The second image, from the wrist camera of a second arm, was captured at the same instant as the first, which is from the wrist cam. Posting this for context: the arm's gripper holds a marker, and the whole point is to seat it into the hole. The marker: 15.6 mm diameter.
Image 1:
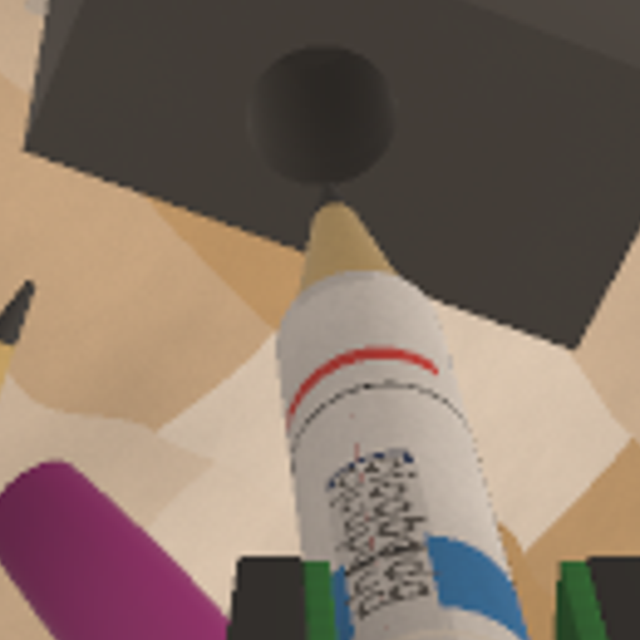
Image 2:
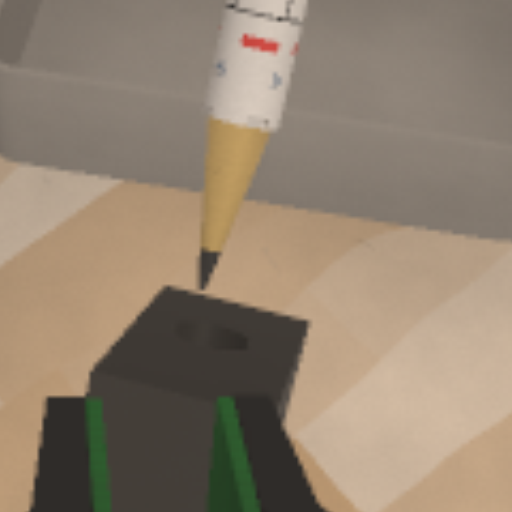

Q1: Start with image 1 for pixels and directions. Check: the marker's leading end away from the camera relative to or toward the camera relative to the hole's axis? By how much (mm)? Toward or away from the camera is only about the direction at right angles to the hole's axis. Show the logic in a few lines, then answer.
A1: Image 1: leading end at (327, 189), hole at (321, 116)
Image 2: leading end at (201, 289), hole at (211, 335)
Let g be the gap along the axis, d the offset away from image 1's camera, and s the offset to the right in image 1
s ≈ -0.4 mm
In image 1 it looks 7.9 mm out along the axis: 0.38 g + 0.92 d = 7.9
In image 2 it looks 8.9 mm out along the axis: 0.96 g - 0.12 d - 0.27 s = 8.9
Solving: g = 9.7 mm, d = 4.6 mm
Final answer: away, 4.6 mm
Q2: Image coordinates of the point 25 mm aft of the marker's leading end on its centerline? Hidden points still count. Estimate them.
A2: (348, 291)
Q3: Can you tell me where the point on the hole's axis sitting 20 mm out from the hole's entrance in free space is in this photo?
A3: (332, 190)
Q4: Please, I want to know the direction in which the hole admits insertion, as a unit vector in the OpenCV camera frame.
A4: [-0.01, -0.40, 0.92]
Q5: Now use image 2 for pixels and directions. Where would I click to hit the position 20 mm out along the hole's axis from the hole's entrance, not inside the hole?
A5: (232, 245)
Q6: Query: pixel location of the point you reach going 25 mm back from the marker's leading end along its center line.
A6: (228, 173)
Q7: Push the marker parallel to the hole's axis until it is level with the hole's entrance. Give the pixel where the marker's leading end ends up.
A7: (191, 333)
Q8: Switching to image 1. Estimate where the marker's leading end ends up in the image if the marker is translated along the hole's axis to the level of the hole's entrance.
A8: (322, 153)
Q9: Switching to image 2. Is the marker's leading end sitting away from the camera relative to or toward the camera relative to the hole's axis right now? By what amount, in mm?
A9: toward, 1.5 mm
